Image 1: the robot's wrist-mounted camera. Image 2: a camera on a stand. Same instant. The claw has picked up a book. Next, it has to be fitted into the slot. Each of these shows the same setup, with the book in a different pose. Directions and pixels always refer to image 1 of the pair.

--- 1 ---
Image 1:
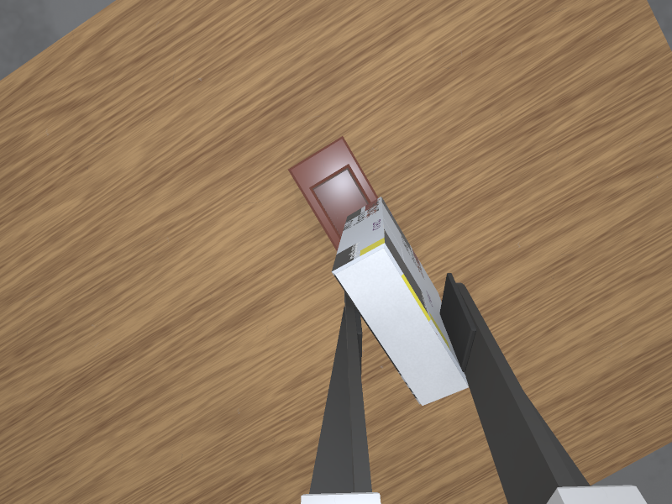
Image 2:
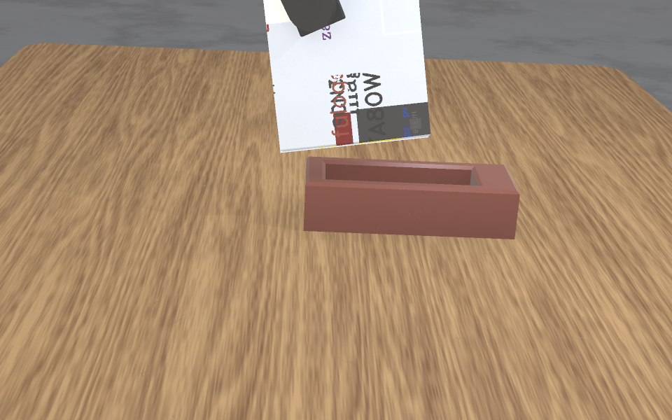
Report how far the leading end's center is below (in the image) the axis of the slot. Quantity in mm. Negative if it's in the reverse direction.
14.6
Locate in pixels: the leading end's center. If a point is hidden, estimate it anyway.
(393, 254)
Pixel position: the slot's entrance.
(359, 227)
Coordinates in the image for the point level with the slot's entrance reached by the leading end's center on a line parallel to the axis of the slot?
(389, 251)
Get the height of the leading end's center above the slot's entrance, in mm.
15.8 mm

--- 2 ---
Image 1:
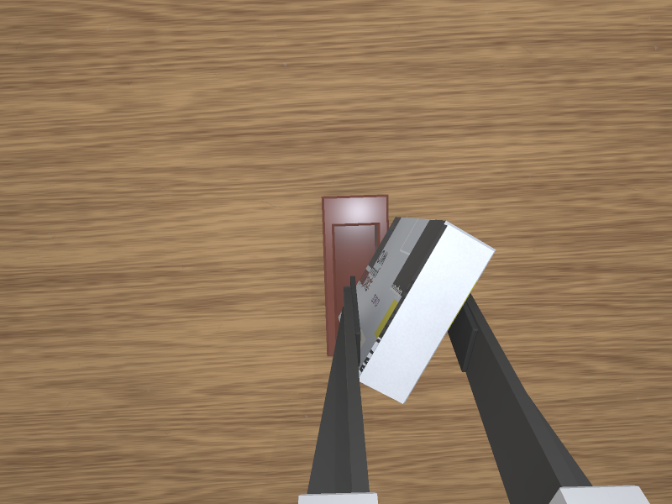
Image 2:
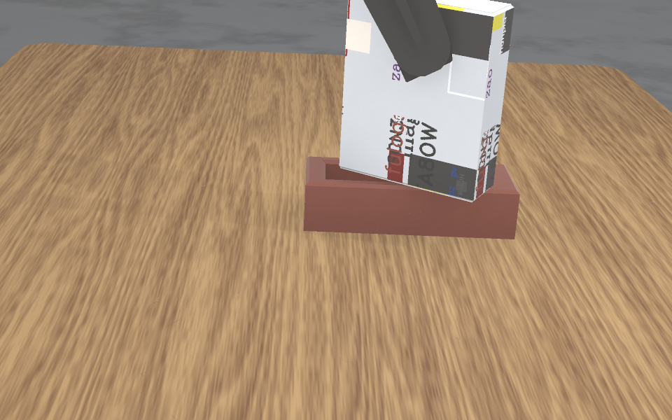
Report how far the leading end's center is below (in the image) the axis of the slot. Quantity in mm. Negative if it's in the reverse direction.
-5.6
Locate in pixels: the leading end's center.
(382, 276)
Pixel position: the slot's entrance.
(357, 285)
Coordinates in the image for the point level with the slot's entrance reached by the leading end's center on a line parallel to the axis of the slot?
(381, 275)
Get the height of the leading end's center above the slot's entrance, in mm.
2.5 mm

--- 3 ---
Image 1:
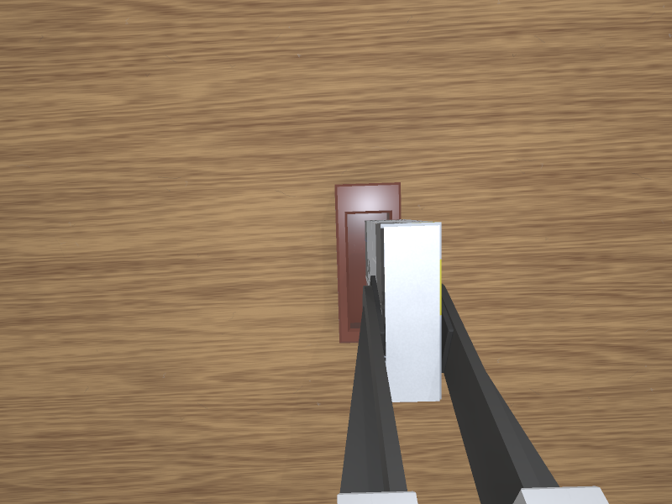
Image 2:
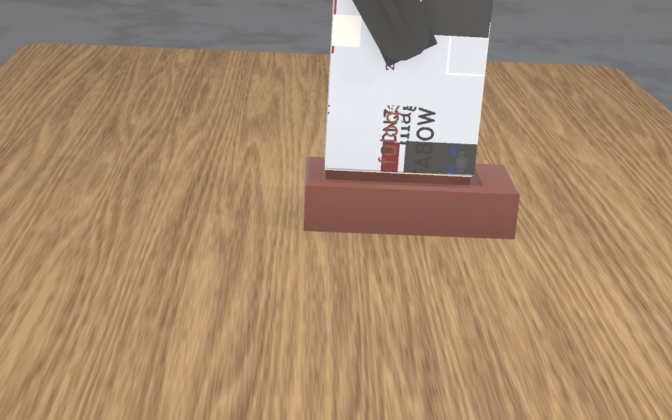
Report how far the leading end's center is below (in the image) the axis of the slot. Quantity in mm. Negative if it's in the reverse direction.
1.9
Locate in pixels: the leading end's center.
(384, 277)
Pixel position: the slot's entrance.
(369, 272)
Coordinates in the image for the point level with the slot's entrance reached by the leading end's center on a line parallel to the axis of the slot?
(383, 275)
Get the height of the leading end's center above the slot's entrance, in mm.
5.5 mm

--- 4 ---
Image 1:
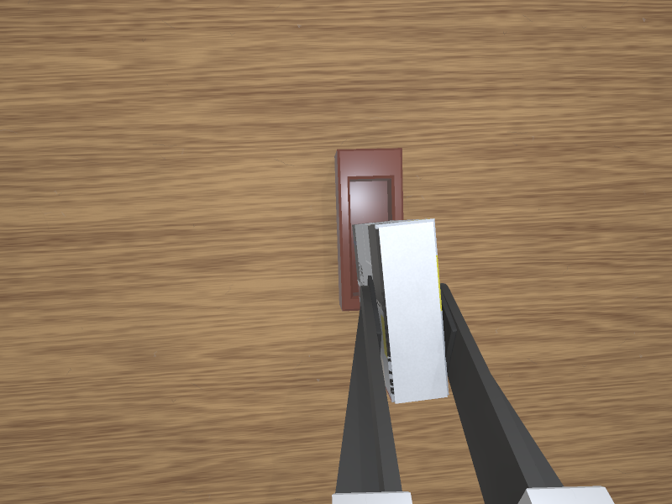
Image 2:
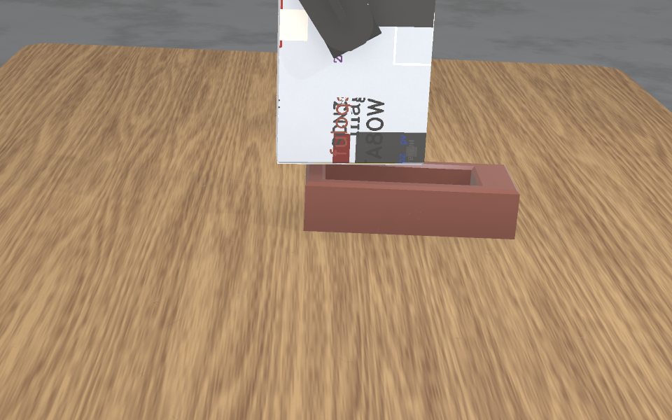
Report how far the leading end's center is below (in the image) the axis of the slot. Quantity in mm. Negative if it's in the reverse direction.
23.9
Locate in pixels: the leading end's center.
(375, 279)
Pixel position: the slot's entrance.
(372, 237)
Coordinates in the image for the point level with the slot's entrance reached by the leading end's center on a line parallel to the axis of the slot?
(374, 278)
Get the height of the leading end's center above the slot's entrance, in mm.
6.1 mm
